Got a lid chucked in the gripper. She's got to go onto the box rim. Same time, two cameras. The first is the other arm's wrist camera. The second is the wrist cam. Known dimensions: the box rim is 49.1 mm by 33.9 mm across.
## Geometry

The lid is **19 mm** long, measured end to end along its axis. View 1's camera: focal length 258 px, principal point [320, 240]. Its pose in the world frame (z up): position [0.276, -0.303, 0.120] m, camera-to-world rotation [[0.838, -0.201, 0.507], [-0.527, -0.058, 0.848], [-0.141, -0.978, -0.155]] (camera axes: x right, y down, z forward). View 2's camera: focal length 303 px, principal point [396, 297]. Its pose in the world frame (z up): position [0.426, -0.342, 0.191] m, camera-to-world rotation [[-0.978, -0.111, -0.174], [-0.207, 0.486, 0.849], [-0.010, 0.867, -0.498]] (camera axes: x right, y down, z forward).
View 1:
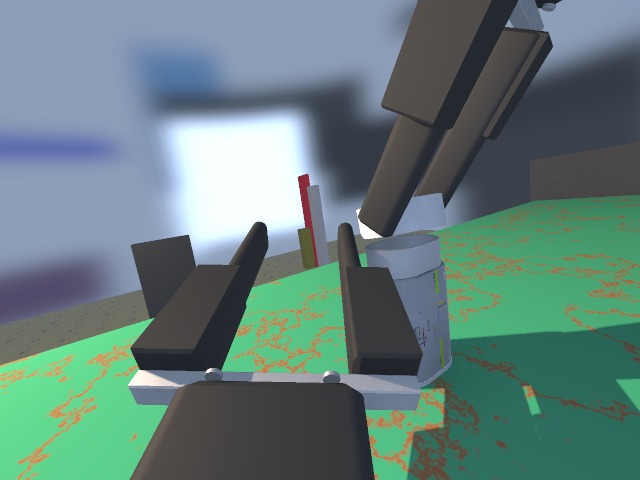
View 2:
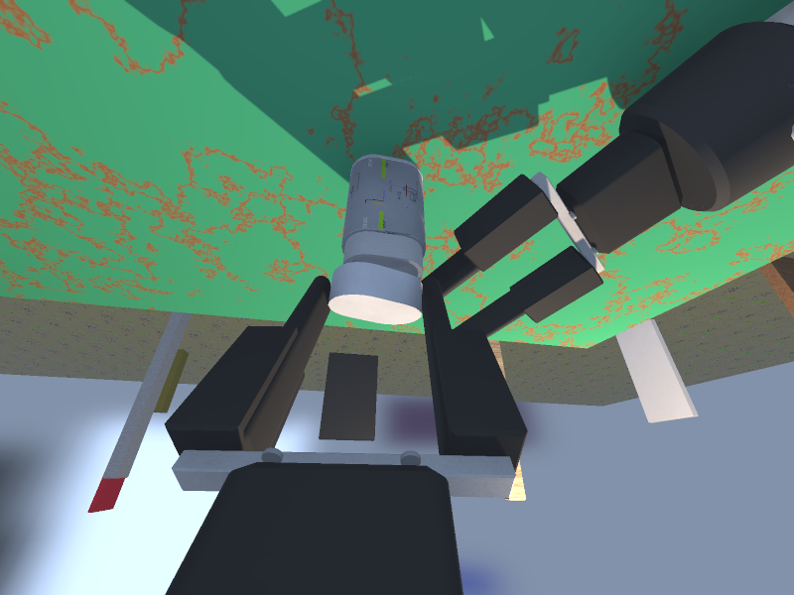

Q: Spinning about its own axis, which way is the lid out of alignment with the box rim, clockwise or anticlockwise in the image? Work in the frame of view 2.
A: It's out clockwise.
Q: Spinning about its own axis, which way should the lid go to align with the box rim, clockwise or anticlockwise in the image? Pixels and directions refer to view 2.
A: It should go anticlockwise.
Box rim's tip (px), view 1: [401, 241]
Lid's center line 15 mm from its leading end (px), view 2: [376, 304]
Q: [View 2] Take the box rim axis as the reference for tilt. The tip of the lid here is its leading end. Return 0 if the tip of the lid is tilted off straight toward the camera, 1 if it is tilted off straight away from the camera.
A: 0
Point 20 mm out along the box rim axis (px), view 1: [399, 210]
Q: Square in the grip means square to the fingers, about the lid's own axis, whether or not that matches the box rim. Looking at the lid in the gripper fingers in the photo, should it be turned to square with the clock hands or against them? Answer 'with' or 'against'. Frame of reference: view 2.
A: against
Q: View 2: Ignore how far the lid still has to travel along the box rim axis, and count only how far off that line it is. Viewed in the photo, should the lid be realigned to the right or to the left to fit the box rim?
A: Right
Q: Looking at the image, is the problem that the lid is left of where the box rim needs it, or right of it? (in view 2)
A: It's left of it.
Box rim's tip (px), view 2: [382, 273]
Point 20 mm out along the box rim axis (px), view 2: [381, 301]
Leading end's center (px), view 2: [378, 281]
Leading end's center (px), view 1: [403, 231]
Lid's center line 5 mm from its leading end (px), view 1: [401, 223]
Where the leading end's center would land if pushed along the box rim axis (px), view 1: [404, 240]
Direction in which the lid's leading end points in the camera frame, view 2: [0.06, -0.92, 0.39]
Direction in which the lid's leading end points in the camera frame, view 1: [0.19, 0.98, 0.03]
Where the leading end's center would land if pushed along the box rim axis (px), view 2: [378, 273]
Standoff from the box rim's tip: 6.2 mm
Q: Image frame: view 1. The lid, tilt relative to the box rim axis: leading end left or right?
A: Right
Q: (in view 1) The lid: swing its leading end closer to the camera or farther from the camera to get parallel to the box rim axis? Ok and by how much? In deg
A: Farther, 5.9°
